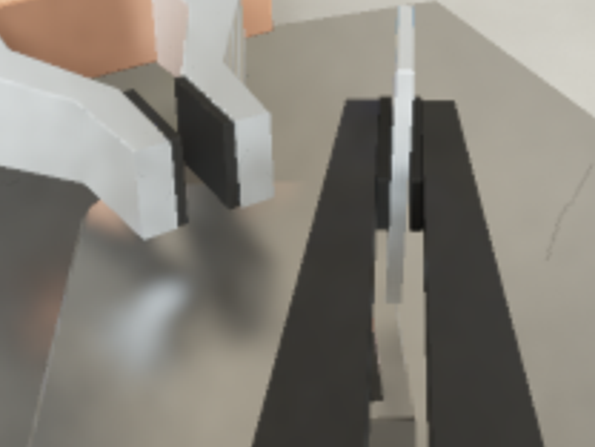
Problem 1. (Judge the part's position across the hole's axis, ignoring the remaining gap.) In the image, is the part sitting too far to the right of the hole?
Yes
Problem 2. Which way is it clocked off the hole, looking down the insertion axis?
Clockwise
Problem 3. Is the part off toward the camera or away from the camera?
away from the camera
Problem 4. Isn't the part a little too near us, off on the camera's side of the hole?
No
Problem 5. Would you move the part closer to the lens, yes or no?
Yes
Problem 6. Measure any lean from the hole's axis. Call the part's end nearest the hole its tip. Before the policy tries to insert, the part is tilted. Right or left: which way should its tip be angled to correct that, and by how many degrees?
Right, 3 degrees
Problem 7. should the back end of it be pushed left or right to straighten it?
left
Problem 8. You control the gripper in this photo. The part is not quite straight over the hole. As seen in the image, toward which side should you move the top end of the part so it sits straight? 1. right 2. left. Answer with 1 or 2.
2
